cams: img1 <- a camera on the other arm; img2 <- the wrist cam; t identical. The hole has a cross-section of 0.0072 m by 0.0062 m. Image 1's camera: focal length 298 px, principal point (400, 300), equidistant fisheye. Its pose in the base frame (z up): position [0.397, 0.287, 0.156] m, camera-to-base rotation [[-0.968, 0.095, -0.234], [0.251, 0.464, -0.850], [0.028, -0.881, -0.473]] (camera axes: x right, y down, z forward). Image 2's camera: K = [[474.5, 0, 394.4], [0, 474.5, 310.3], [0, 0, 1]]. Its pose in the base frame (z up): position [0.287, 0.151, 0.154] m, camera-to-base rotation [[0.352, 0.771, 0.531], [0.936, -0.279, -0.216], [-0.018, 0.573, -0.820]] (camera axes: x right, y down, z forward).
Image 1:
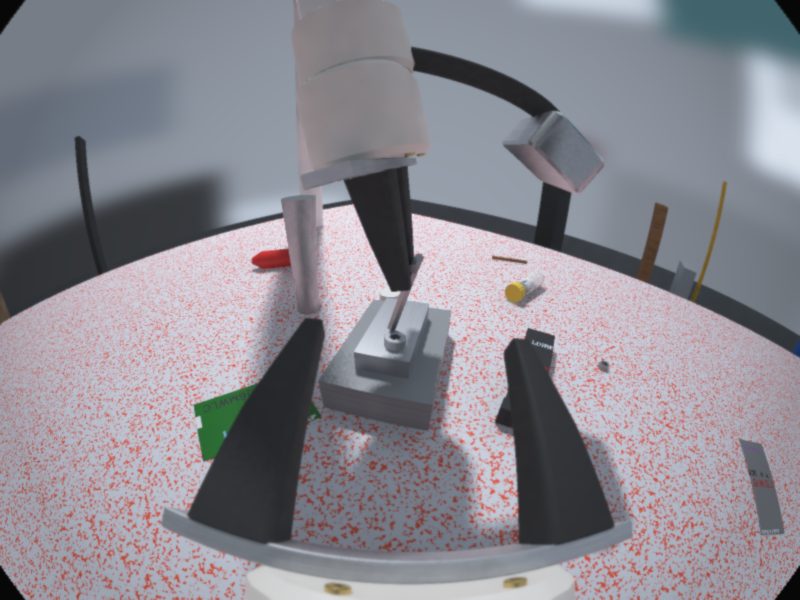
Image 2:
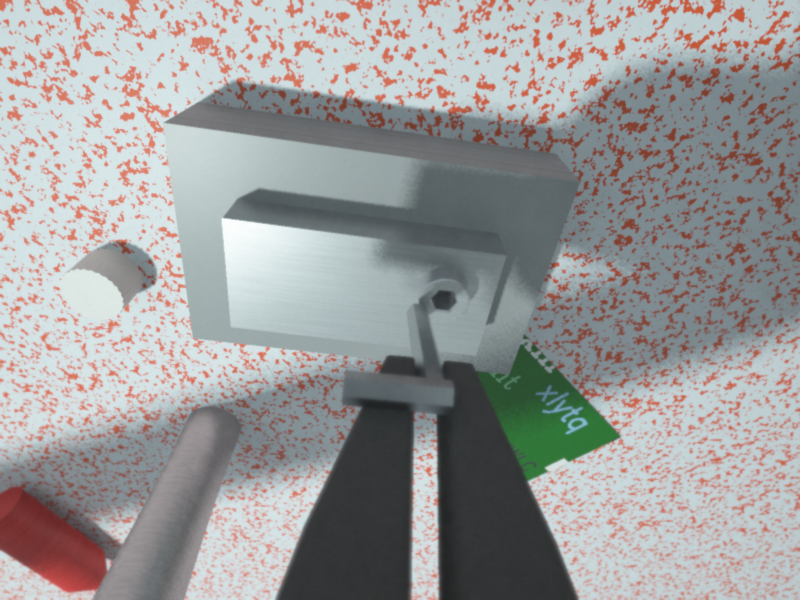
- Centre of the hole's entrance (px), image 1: (395, 336)
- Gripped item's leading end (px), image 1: (391, 328)
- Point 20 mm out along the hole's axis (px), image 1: (395, 309)
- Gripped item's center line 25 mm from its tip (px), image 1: (403, 297)
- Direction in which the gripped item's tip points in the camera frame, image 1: [-0.30, 0.81, 0.51]
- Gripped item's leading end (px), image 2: (417, 312)
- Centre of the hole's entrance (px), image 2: (444, 301)
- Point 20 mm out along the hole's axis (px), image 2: (449, 348)
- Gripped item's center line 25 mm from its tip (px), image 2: (424, 348)
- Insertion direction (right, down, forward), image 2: [0.02, -0.57, 0.82]
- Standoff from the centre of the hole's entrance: 0.8 mm
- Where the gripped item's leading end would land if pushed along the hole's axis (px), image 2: (417, 311)
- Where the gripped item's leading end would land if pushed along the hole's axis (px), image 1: (391, 329)
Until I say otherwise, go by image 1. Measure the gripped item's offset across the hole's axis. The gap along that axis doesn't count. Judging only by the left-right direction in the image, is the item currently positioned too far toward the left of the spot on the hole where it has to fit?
Yes
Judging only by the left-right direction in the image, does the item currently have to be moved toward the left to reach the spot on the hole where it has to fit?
No
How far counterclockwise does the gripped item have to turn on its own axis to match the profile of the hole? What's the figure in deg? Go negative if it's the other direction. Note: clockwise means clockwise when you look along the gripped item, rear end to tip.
-1
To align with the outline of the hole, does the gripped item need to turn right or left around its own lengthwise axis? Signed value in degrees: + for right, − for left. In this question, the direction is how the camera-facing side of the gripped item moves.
-1
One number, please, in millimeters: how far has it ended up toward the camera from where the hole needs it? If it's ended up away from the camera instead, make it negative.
-7.6 mm
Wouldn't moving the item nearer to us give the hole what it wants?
Yes
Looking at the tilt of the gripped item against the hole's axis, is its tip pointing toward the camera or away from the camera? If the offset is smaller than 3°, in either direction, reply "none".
Away
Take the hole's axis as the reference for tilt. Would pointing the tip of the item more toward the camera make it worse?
No
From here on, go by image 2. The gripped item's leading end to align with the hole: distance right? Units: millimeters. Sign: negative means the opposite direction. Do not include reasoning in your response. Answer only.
7.5
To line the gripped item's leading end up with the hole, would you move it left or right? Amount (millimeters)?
7.5 mm right
